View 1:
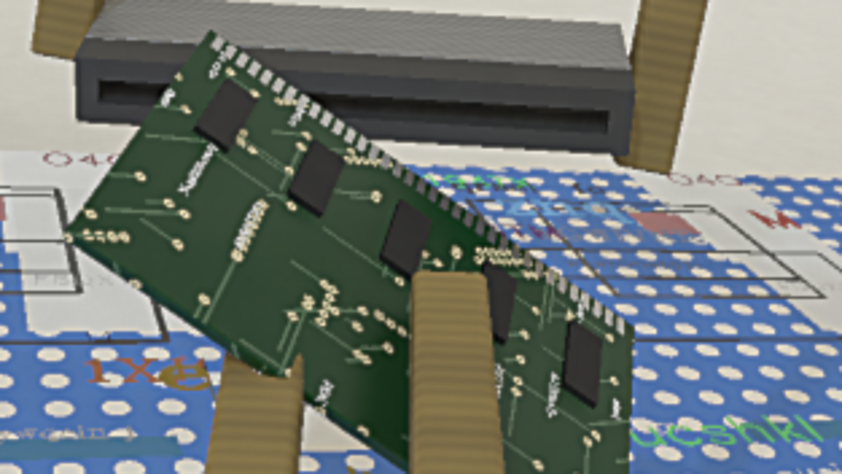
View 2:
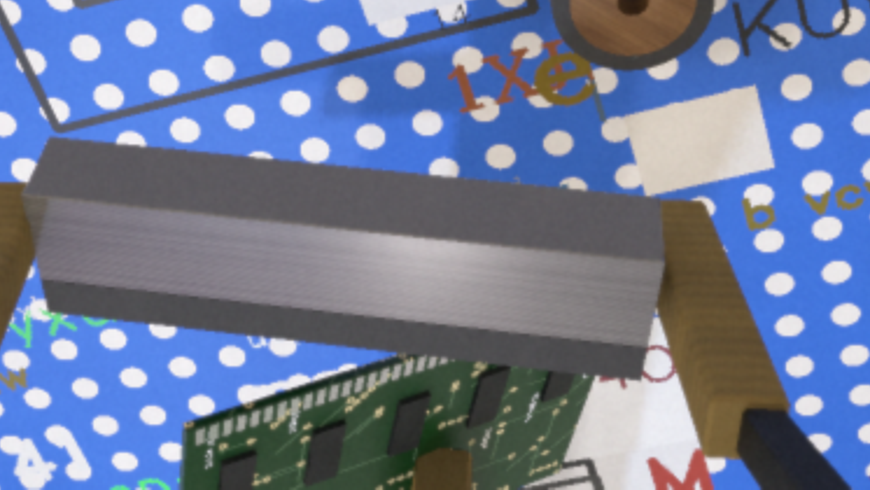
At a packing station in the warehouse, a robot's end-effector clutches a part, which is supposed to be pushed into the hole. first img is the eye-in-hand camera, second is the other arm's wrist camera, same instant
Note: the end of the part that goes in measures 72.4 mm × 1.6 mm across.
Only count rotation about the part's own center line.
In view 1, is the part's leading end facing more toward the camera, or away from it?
Away
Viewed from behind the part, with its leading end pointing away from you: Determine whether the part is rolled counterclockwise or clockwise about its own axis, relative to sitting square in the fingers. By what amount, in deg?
Clockwise, 32°
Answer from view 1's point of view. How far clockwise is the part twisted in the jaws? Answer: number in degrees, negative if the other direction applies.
+32
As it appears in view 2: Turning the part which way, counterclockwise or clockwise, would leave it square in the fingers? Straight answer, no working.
Clockwise
